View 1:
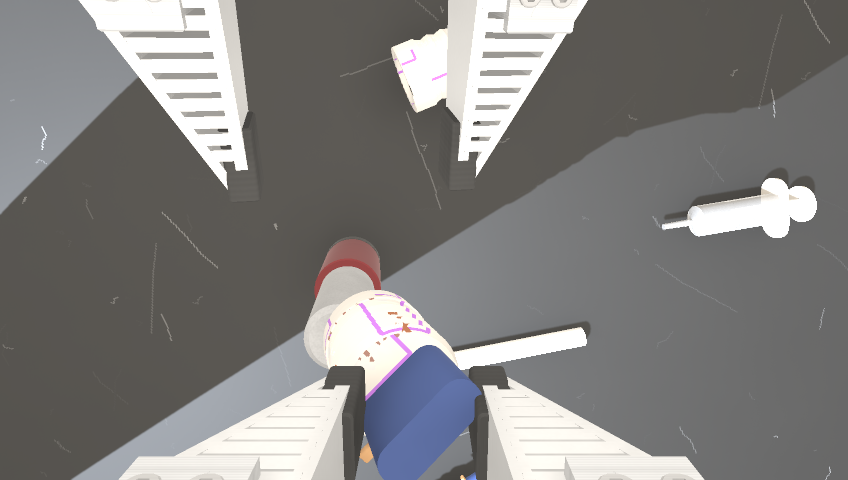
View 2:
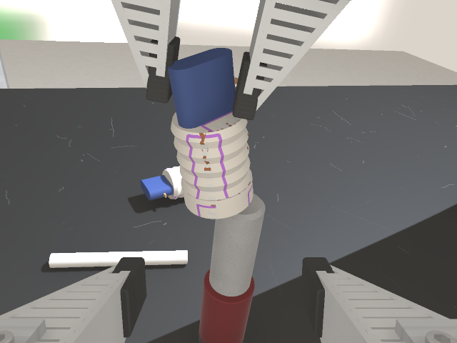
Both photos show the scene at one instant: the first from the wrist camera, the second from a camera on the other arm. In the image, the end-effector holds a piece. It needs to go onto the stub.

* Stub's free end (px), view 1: (338, 340)
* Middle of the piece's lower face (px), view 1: (373, 338)
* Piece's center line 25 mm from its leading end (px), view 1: (389, 365)
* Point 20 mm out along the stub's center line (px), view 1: (334, 365)
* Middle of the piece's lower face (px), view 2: (218, 195)
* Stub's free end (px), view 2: (241, 201)
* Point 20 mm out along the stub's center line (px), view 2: (247, 166)
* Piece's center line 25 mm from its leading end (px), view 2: (212, 150)
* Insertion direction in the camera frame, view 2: [-0.10, 0.84, 0.54]
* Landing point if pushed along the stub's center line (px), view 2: (218, 200)
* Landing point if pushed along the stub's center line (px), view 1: (373, 334)
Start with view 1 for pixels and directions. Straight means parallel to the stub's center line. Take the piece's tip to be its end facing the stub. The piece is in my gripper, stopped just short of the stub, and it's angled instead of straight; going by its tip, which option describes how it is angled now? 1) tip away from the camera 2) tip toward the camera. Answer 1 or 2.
1
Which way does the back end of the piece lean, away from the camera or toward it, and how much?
Toward the camera, 5 degrees.
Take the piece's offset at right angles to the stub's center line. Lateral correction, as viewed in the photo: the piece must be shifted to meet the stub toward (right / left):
Left
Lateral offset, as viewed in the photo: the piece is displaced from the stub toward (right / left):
Right
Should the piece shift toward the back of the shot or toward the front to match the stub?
Toward the back
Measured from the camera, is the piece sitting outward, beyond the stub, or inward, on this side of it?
Inward
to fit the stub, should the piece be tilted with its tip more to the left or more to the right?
right
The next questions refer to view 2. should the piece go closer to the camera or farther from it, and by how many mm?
farther from the camera, 2 mm
